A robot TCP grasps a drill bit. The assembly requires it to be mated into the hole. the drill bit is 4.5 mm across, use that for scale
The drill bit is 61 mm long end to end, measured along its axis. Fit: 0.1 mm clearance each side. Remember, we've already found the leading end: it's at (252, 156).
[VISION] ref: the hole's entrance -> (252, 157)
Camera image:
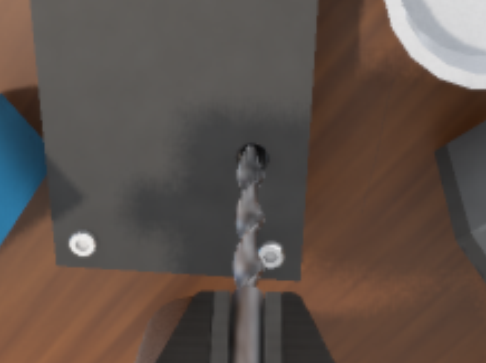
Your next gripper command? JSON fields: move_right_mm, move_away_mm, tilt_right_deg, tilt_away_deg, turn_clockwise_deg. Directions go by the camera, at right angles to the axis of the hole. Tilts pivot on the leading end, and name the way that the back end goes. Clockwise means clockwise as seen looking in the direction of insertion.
{"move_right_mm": 0.2, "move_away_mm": 1.3, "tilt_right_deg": -5, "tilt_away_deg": -9, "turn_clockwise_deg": 0}
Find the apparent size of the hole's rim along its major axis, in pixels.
28 px
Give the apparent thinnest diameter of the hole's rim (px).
26 px
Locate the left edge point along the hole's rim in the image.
(238, 155)
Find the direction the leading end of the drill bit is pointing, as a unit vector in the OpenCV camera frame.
[0.02, -0.65, 0.76]
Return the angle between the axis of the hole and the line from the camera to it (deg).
24°
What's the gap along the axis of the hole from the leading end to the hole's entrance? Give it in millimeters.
2.6 mm
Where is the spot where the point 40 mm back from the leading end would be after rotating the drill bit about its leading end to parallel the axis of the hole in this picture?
(226, 286)
